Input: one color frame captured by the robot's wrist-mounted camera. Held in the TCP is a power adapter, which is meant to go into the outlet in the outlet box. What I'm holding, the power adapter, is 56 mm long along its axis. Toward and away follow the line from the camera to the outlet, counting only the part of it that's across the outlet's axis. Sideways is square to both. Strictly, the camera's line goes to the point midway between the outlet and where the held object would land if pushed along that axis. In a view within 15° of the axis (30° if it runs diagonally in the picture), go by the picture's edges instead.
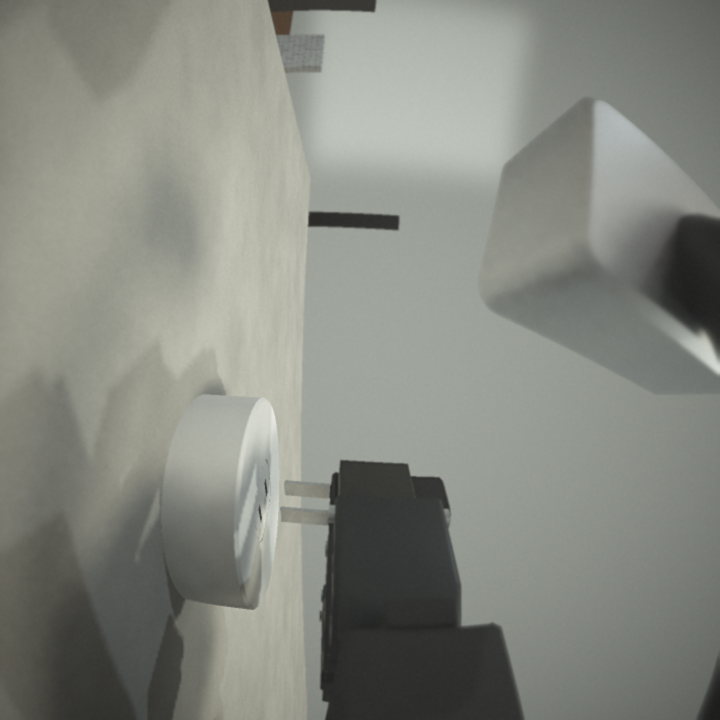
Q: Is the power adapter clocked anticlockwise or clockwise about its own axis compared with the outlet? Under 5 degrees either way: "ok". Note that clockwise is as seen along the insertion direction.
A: ok
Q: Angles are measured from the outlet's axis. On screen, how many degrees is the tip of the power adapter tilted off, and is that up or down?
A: 1.9°, up
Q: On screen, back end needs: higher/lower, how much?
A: Higher, 1.9°
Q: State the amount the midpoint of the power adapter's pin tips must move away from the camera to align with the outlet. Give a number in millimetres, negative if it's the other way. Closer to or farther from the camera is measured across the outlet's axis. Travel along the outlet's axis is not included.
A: +2
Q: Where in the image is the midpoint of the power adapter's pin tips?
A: (282, 500)
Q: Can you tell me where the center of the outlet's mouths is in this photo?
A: (263, 500)
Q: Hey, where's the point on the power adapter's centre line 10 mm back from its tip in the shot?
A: (311, 502)
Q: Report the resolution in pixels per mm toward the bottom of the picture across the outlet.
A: 2.8
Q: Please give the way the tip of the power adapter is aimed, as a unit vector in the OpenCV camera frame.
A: [-0.99, -0.08, -0.06]
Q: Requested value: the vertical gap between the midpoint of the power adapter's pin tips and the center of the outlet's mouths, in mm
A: 7
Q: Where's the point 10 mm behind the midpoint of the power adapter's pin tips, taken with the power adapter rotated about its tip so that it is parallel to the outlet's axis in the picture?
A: (311, 502)
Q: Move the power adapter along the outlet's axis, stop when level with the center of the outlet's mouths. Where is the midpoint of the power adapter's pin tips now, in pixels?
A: (262, 499)
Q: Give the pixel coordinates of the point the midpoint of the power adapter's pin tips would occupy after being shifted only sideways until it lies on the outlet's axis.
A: (282, 501)
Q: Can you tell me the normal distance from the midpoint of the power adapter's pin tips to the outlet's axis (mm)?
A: 2
